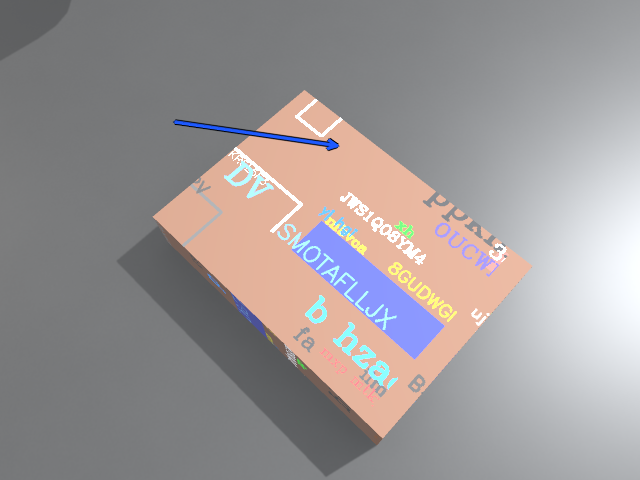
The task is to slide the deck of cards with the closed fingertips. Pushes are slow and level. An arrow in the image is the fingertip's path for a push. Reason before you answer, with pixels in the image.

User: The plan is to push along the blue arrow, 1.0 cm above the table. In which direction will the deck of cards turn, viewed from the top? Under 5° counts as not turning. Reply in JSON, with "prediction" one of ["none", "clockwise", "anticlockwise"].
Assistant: Center of mass: (337, 253)
Path: (175, 122) to (336, 145)
Looking along the push, its line passes 3.6 cm left of the center of mass.
Pushing on the left turns it clockwise.
Answer: {"prediction": "clockwise"}
